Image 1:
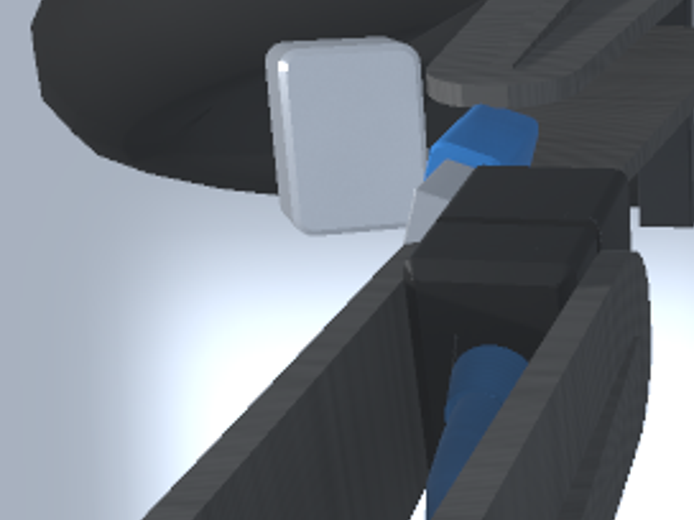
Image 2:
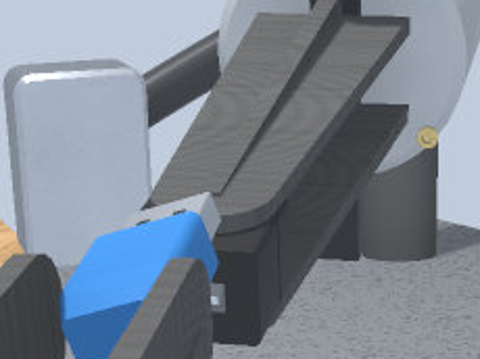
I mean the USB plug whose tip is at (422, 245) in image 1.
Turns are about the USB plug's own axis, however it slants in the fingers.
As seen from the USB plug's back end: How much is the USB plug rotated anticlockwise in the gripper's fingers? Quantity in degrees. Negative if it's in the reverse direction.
17
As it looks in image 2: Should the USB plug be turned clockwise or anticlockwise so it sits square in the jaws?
clockwise
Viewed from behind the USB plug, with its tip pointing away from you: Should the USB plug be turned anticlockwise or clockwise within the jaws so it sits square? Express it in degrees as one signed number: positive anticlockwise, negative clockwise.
-17
